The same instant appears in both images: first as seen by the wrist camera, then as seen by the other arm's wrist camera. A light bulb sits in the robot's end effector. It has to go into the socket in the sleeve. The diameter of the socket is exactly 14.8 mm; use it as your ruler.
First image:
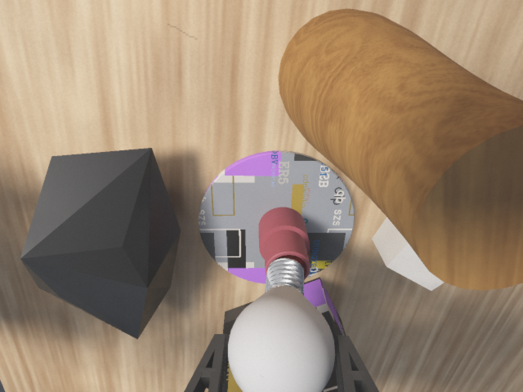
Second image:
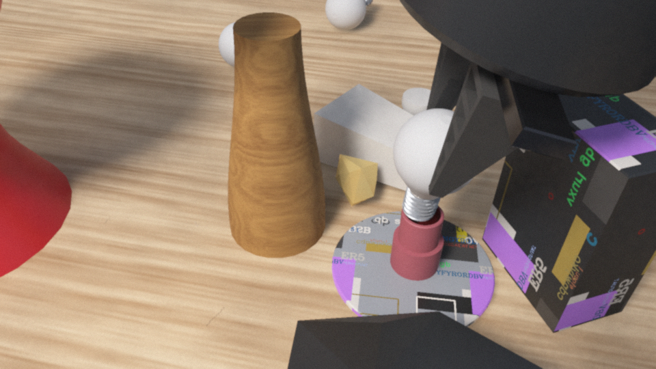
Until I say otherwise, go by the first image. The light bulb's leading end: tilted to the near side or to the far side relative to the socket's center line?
near side

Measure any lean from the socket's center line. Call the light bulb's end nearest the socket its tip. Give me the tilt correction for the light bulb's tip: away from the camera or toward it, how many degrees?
Away from the camera, 4°

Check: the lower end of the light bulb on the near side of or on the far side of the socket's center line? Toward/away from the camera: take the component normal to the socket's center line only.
near side

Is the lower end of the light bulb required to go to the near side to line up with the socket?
no

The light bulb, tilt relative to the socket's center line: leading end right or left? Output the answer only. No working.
right

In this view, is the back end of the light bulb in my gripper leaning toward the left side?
Yes
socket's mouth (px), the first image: (287, 270)
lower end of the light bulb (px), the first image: (285, 270)
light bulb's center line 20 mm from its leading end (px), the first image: (283, 314)
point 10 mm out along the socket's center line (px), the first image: (290, 288)
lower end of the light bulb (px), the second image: (418, 208)
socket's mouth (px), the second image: (423, 212)
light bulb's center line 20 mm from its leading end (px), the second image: (429, 175)
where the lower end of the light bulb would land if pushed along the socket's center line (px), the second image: (417, 214)
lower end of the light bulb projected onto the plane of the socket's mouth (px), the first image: (284, 265)

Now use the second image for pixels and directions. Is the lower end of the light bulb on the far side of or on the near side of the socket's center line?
near side

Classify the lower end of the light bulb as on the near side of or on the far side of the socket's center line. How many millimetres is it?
1 mm to the near side
